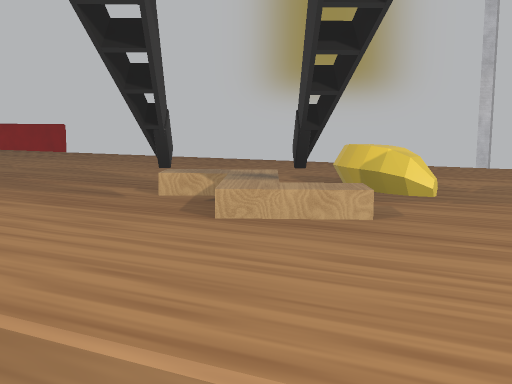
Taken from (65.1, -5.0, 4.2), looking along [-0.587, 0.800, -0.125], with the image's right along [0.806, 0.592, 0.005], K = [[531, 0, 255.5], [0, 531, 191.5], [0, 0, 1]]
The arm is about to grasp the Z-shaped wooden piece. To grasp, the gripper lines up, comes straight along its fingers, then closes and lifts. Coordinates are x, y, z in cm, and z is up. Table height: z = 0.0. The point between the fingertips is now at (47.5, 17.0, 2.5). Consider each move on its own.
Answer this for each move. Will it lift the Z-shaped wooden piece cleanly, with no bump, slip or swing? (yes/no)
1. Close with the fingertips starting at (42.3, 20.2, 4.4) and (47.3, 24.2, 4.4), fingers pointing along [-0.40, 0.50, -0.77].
no
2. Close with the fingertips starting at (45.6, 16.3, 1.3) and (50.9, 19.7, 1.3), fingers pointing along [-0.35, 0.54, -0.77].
yes
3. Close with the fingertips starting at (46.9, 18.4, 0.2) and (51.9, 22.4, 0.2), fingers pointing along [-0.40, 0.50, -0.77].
no
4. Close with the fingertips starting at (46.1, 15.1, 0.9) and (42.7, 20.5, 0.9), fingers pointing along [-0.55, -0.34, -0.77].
no
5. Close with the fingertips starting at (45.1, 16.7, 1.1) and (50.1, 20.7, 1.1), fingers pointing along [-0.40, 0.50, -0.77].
yes
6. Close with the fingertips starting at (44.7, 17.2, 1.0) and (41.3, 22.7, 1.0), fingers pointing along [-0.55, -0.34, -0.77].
yes
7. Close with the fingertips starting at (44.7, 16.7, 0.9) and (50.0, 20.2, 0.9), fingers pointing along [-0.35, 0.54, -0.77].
yes
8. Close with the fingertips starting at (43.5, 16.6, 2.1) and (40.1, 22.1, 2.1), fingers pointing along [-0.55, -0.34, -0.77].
no
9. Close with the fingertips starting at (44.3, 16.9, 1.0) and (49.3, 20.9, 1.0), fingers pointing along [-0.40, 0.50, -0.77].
yes
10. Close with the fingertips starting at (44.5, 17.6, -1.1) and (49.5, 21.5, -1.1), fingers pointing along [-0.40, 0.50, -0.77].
no
